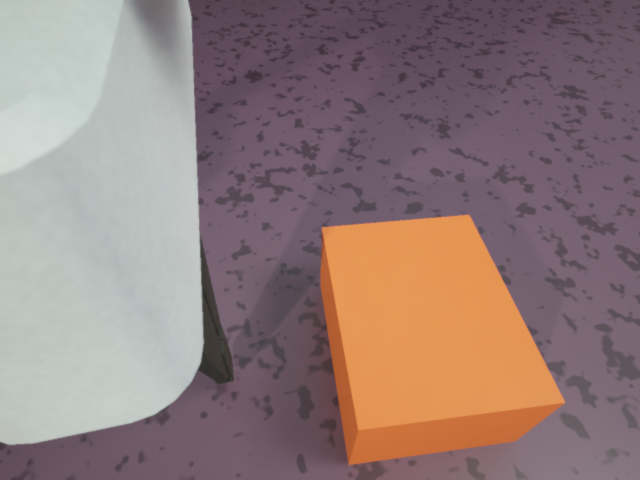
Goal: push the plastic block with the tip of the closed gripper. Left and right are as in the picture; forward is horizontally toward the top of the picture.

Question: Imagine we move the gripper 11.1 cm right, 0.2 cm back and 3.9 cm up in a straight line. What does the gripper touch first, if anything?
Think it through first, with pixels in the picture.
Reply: Path of the gripper's tip: (224, 370) to (553, 325)
Height above the table: 0.7 cm to 4.6 cm
After 4.3 cm, a finger hits the plastic block at (344, 341).
Answer: The plastic block
